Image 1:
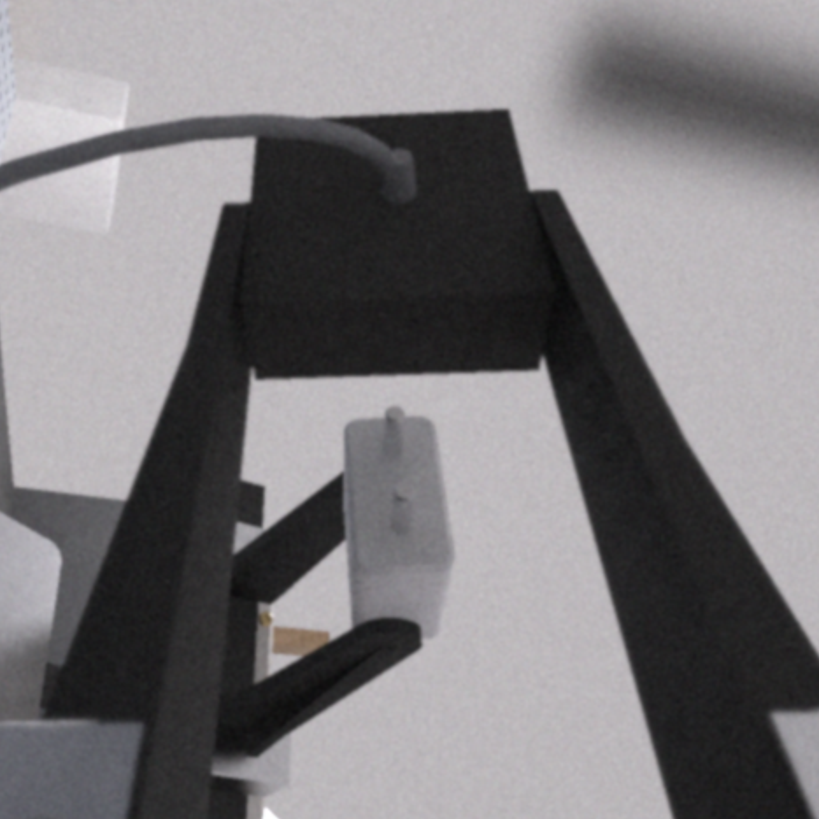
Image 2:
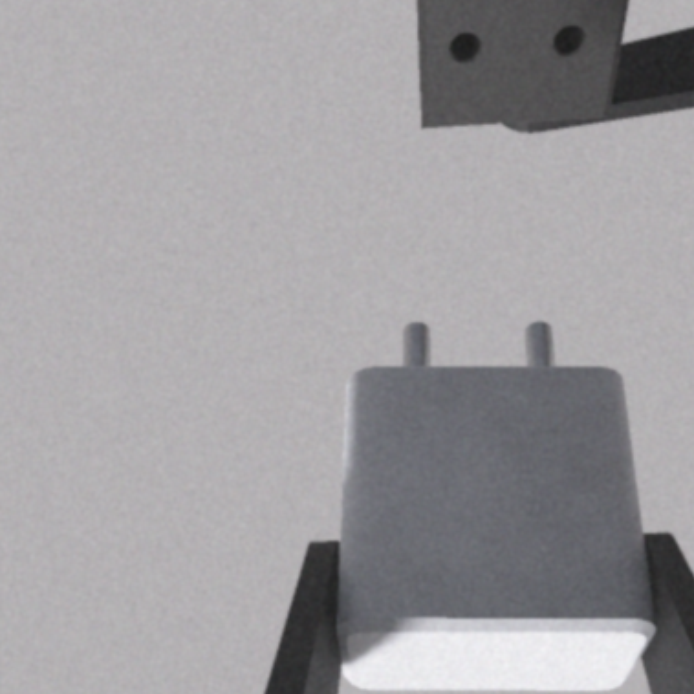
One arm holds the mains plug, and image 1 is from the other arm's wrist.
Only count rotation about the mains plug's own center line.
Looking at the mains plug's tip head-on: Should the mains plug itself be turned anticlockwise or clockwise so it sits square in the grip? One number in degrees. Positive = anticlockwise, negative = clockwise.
-3

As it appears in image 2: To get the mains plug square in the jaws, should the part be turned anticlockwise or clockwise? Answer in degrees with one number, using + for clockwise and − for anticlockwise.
-3

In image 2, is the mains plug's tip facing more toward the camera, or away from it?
Away
